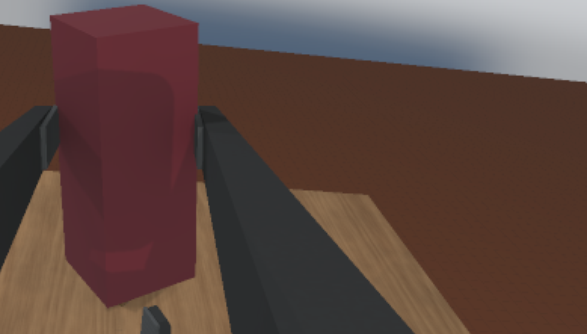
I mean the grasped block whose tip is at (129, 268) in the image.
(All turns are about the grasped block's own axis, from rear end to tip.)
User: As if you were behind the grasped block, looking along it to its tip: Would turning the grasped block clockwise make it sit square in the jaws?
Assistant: yes
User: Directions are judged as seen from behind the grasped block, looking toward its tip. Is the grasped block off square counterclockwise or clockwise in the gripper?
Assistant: counterclockwise
